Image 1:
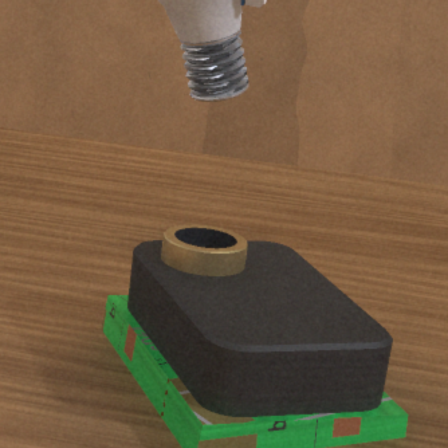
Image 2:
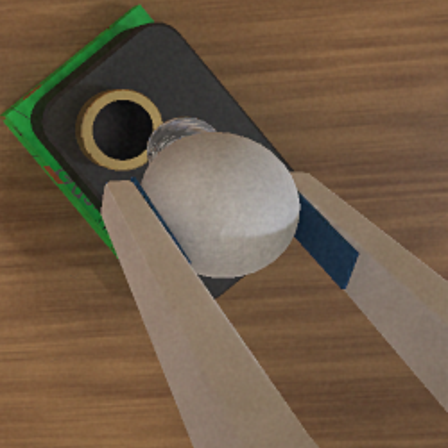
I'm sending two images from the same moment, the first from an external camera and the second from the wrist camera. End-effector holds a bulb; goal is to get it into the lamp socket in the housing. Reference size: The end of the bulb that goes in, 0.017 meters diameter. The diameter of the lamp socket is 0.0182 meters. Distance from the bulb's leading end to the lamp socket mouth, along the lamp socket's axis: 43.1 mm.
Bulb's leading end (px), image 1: (219,91)
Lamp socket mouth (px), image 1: (205,237)
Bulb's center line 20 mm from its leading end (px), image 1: (207,20)
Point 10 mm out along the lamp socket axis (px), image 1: (210,204)
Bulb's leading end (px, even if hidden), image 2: (182,149)
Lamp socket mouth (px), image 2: (122,130)
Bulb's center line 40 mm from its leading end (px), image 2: (221,214)
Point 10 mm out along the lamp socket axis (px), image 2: (134,131)
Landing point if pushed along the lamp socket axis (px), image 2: (121,140)
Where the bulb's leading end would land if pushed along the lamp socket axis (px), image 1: (200,240)
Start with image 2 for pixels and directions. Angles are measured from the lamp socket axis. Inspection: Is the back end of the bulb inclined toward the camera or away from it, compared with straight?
The back end is inclined 11° toward the camera.
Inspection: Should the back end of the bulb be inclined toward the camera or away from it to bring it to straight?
The back end should be inclined 11° away from the camera.
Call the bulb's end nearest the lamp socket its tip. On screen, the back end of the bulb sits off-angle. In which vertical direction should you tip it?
Up
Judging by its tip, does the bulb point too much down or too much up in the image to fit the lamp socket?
up
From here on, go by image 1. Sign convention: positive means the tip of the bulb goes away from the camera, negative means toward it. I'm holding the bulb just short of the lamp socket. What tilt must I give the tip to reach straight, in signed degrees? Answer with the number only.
-9
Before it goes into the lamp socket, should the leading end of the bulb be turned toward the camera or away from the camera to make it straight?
toward
